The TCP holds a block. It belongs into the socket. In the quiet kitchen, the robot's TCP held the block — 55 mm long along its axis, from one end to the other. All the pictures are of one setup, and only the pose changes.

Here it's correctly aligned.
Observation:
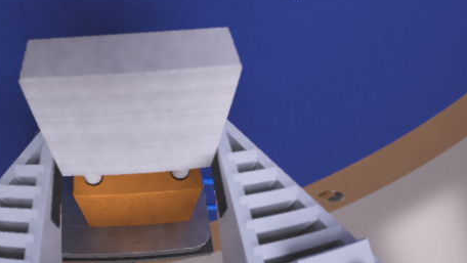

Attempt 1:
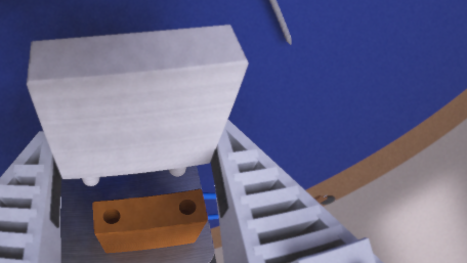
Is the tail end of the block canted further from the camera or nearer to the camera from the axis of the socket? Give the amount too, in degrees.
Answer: 0°

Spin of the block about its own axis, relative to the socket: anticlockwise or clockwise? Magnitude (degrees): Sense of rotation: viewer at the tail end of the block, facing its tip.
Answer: anticlockwise, 1°

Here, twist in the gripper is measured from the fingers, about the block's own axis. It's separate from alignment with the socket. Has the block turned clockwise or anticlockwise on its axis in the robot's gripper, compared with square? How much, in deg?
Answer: anticlockwise, 4°

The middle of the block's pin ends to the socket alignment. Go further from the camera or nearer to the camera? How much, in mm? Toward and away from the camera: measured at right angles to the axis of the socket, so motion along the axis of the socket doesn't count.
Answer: nearer, 6.3 mm

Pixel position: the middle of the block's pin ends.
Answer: [134, 174]

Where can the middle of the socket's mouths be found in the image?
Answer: [149, 212]

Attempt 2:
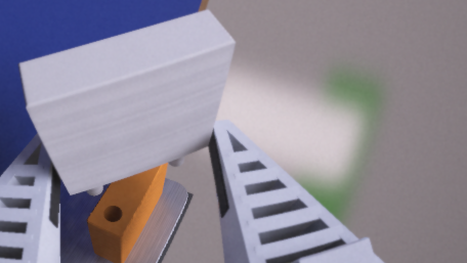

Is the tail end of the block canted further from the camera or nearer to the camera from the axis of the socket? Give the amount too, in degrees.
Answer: nearer, 6°

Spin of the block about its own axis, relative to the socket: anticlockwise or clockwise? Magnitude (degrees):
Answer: clockwise, 43°

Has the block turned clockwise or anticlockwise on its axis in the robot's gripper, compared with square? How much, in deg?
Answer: anticlockwise, 18°

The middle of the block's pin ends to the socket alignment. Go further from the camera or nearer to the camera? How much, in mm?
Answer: further, 3.4 mm

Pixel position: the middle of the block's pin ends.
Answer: [135, 174]

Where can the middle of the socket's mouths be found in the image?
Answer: [131, 182]

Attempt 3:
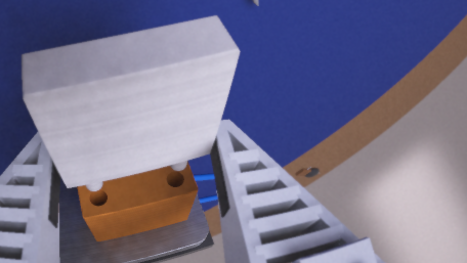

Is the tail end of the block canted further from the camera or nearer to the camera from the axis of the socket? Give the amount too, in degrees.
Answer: 0°

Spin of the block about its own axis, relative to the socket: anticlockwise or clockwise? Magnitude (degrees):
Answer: 0°

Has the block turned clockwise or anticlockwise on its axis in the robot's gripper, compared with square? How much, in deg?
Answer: anticlockwise, 11°

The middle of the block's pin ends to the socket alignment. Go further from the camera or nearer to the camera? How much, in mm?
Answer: nearer, 0.3 mm

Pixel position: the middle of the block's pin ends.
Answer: [136, 174]

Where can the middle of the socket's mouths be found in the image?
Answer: [137, 189]

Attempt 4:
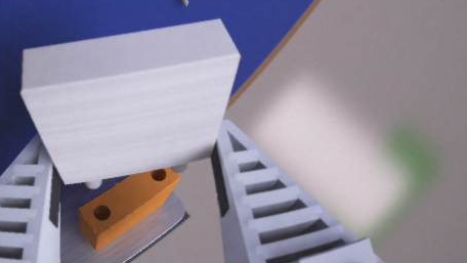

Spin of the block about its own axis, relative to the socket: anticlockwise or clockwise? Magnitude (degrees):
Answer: clockwise, 28°

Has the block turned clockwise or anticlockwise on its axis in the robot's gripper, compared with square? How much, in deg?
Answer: anticlockwise, 8°

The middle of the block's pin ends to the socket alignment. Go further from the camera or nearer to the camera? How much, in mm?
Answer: further, 2.1 mm

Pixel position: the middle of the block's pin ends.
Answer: [136, 174]

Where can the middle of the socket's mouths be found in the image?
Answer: [131, 193]

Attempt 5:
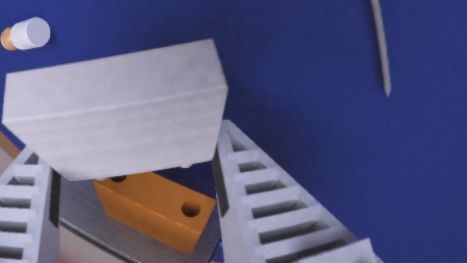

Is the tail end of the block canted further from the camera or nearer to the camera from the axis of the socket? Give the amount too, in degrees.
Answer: nearer, 9°

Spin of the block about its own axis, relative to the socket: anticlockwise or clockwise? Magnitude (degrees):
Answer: anticlockwise, 35°

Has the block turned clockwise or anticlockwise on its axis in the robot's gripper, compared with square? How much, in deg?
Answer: anticlockwise, 3°

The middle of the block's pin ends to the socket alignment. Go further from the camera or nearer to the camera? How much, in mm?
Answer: nearer, 5.6 mm

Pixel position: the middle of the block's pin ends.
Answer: [142, 167]

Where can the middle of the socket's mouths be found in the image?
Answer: [153, 191]

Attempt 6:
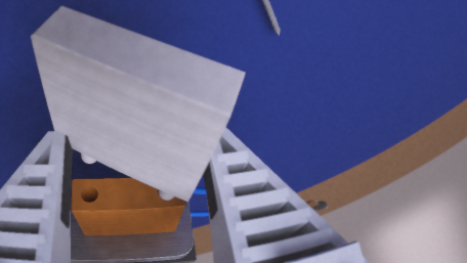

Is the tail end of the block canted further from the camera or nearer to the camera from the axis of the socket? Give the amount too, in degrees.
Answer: 0°

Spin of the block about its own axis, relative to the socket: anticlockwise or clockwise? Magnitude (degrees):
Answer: clockwise, 29°

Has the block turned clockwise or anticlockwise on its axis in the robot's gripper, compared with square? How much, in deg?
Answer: clockwise, 30°

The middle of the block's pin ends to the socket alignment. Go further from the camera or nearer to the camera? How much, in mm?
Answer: 0.0 mm

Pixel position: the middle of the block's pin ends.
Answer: [127, 175]

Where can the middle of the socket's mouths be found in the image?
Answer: [127, 193]

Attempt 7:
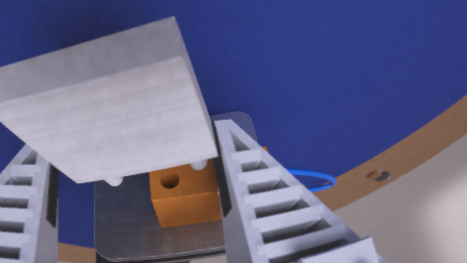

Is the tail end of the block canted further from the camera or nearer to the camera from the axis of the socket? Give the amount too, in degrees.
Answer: nearer, 1°

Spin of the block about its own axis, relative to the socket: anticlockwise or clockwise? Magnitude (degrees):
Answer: 0°

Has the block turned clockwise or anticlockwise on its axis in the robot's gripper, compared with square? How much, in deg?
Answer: 0°

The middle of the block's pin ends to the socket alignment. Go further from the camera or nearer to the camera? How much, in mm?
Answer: nearer, 0.5 mm

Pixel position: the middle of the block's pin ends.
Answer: [156, 171]

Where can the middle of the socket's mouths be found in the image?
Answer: [211, 173]
